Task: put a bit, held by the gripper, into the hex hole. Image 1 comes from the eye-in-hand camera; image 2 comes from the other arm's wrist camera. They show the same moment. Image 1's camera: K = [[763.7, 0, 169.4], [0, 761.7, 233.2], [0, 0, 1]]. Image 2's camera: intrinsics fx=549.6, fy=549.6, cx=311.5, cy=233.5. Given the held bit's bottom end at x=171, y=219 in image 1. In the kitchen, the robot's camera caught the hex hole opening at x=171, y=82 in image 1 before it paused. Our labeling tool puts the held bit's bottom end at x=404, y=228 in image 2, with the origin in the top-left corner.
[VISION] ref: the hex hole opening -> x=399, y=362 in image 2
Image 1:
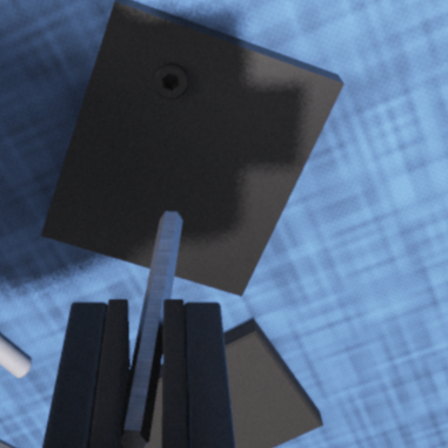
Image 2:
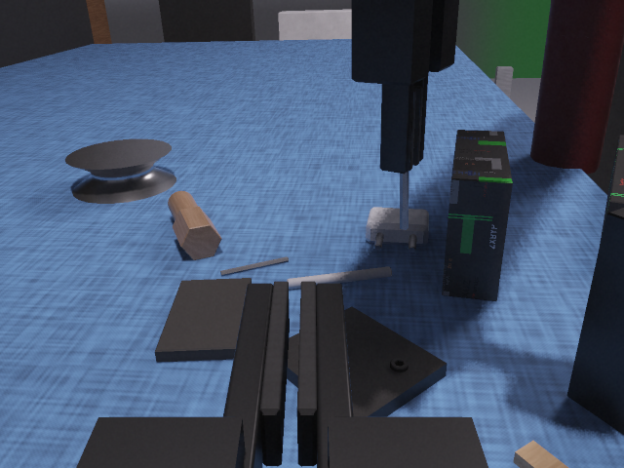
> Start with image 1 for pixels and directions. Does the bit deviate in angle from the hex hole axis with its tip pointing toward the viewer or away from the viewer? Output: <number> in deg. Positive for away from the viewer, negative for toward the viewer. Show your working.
If it were straight, the bit would be seen about 28° from end-on
It's seen about 32° from end-on
Its back end leans 32 - 28 = 4° away from the viewer, so its tip points toward the viewer
Final answer: -4

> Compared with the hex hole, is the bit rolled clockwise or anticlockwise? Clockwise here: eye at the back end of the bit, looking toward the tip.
Anticlockwise
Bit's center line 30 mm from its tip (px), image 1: x=144, y=374
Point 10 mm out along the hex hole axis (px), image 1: x=171, y=99
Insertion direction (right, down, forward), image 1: [0.00, -0.48, 0.88]
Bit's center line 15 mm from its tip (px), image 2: x=404, y=186
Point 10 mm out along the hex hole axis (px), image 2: x=400, y=342
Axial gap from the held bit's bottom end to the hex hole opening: 58.2 mm
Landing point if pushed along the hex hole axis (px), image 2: x=397, y=362
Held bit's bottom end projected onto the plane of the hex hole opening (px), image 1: x=170, y=85
